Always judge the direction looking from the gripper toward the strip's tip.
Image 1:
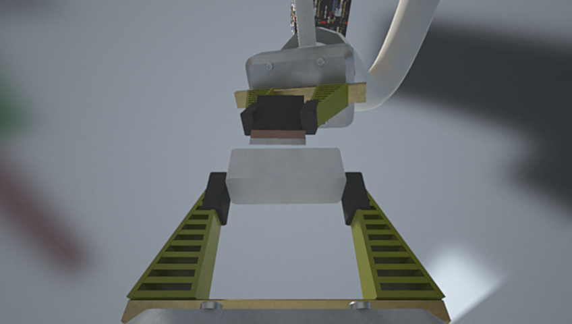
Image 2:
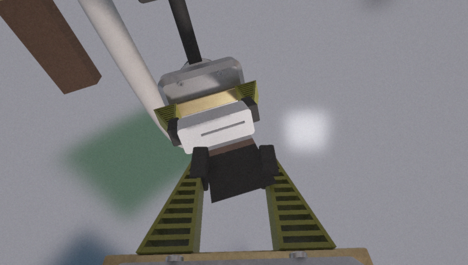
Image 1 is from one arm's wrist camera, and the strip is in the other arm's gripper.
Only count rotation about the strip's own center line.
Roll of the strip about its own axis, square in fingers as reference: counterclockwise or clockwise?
counterclockwise

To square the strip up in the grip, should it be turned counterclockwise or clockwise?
clockwise
